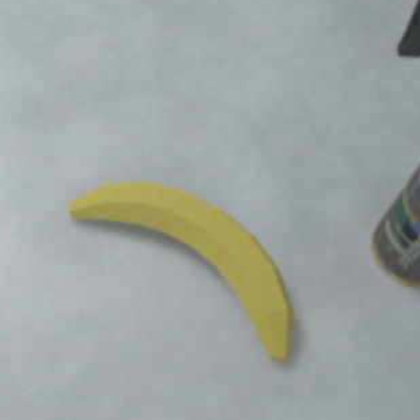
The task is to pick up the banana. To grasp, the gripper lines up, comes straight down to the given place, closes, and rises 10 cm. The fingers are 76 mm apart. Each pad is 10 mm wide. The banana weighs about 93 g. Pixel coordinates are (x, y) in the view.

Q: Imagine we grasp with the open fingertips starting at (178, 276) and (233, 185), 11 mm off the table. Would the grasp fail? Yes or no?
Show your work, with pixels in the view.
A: Way in: clear.
The fingers overlap it by 18 mm from their tips.
Width at the pads: 34 mm
Once gripped, the pads press on it about 5° from head-on.
Weight: about 93 g
Center of mass: (198, 239), 10 mm horizontally from the middle of where it's gripped
The pads can hold that.
Answer: No
